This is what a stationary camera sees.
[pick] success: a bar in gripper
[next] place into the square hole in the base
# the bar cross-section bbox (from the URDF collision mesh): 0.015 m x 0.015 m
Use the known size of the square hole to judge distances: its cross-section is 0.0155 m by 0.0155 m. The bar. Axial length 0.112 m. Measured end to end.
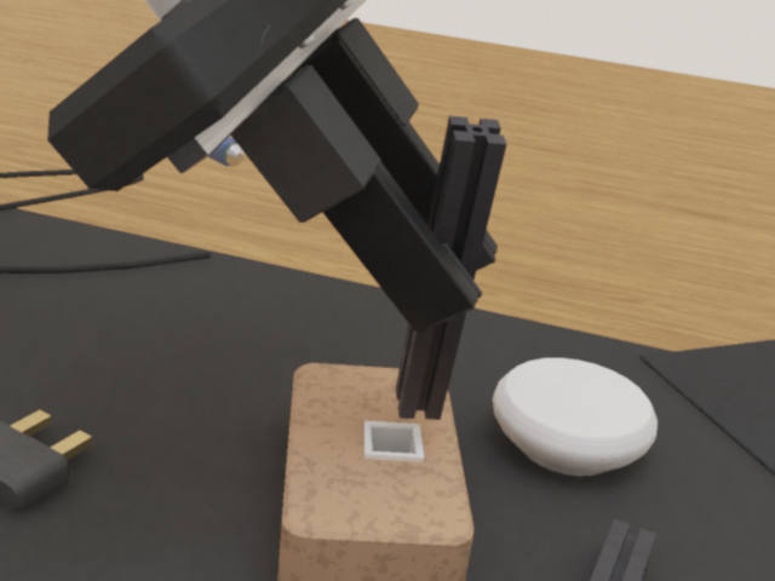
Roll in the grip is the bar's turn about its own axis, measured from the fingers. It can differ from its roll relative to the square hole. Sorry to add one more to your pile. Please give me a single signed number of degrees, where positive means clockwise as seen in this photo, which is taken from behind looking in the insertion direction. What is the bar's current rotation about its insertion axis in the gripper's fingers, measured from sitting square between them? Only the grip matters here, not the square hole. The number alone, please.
-22

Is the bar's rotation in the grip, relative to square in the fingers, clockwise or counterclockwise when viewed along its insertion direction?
Counterclockwise

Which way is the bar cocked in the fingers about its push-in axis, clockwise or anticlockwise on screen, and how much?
anticlockwise, 22°

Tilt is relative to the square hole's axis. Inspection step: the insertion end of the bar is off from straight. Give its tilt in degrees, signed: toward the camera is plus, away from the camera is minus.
-11°

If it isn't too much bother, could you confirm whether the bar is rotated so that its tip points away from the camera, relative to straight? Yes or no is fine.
Yes

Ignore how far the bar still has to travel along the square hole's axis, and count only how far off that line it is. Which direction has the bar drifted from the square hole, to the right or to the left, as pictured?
It has drifted to the right.

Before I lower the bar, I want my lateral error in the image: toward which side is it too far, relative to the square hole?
The right.

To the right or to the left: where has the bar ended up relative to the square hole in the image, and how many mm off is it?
To the right, 7.0 mm

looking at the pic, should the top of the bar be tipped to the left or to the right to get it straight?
left

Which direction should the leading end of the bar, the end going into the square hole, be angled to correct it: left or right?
right

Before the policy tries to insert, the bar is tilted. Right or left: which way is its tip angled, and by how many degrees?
Left, 3 degrees

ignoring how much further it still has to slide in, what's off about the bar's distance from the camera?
it's too far

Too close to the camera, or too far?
Too far.
